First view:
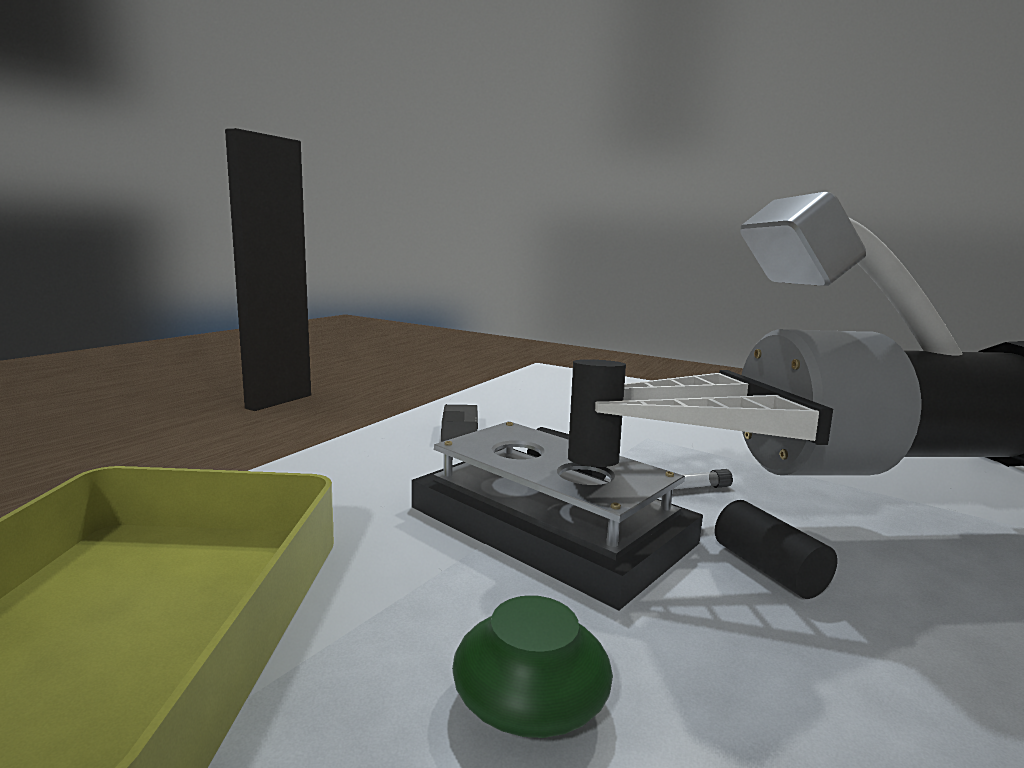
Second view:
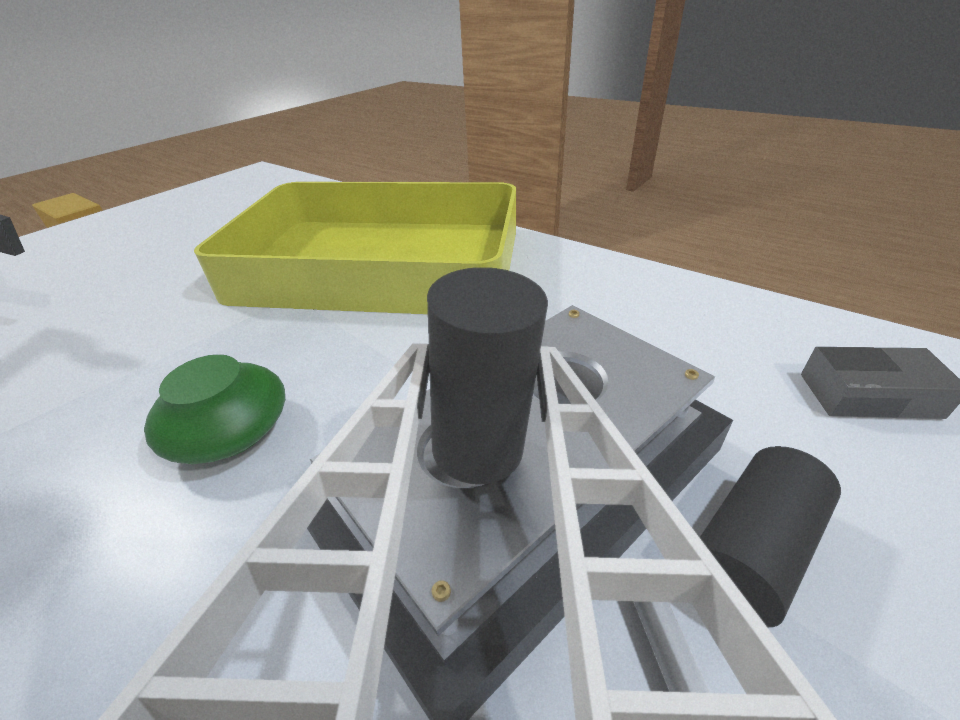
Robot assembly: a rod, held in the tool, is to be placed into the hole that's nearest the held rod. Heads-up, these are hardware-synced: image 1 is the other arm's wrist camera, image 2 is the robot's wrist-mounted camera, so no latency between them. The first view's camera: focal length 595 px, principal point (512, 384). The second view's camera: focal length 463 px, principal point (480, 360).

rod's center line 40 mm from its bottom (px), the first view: (598, 378)
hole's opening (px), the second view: (465, 446)
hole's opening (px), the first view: (585, 472)
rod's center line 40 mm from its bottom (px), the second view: (485, 327)
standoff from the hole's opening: 5.5 mm
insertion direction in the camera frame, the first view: [-0.04, 0.97, 0.25]
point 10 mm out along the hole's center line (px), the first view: (587, 453)
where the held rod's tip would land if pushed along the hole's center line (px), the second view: (478, 458)
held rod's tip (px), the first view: (593, 459)
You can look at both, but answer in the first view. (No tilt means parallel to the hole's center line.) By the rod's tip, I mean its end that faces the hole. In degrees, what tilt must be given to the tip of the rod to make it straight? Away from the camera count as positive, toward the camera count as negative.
+5°
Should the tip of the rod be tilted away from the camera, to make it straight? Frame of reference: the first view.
Yes
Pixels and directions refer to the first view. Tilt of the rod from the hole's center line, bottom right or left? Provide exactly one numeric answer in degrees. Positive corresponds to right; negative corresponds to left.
1
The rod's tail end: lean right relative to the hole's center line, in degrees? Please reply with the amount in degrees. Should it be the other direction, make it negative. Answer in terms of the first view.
-1
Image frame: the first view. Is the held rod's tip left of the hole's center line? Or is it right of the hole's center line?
right
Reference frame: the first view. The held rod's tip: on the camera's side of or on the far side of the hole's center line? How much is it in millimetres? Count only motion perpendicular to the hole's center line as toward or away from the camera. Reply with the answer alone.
far side, 4.8 mm
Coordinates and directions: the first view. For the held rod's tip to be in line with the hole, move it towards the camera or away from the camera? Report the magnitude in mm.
towards, 4.8 mm
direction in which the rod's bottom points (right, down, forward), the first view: [-0.04, 0.99, 0.16]
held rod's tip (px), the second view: (477, 445)
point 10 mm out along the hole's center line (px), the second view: (463, 423)
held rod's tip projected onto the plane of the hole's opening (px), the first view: (592, 469)
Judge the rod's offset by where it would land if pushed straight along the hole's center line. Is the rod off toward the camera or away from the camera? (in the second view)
toward the camera
